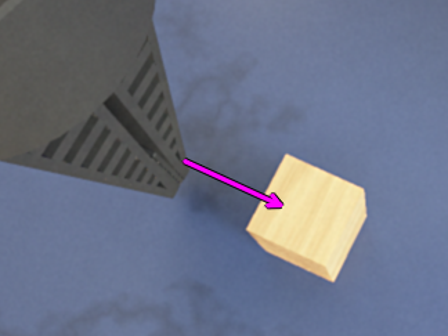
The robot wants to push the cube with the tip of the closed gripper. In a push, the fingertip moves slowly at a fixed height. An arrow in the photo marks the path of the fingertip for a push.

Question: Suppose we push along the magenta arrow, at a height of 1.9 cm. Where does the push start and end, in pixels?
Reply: From (185, 161) to (280, 205)

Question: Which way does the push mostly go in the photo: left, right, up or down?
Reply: right

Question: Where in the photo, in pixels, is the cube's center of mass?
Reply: (311, 222)

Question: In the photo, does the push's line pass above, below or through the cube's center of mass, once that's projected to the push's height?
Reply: Through it

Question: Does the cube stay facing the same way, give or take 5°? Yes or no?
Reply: Yes
